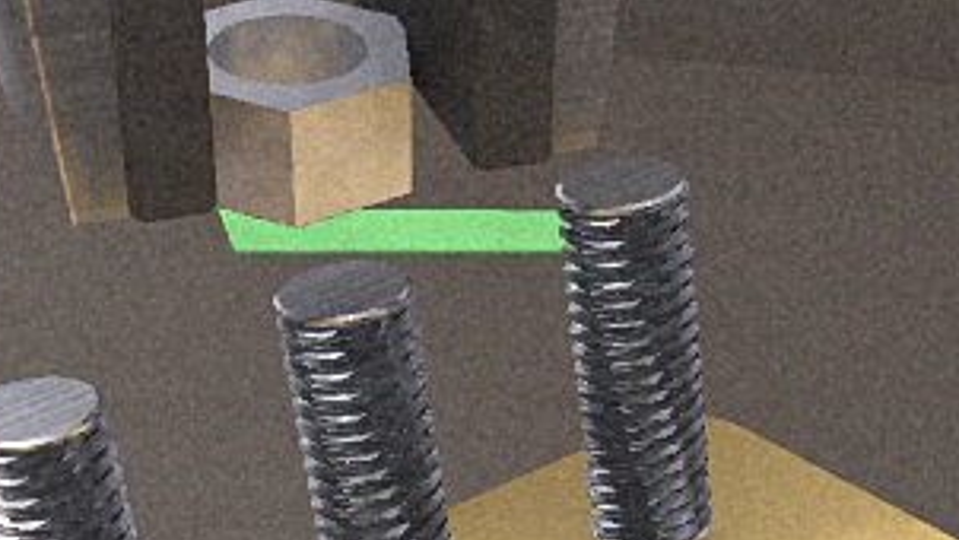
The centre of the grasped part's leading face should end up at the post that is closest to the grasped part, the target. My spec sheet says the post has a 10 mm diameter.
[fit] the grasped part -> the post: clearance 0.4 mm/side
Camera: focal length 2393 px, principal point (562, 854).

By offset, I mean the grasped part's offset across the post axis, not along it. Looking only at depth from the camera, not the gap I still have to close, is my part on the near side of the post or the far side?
It's on the far side.
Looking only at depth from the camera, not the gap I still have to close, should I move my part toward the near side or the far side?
Toward the near side.
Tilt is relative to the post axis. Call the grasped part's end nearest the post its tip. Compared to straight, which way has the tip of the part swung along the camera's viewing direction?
Away from the camera
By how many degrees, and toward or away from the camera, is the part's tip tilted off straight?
7 degrees, away from the camera.
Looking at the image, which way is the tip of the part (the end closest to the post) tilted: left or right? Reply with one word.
left
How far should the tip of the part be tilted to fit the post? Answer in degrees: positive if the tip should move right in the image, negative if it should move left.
+7°
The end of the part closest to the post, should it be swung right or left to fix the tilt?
It should be swung right.
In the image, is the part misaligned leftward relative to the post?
Yes
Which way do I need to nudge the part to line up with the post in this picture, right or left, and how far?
Right, 2 mm
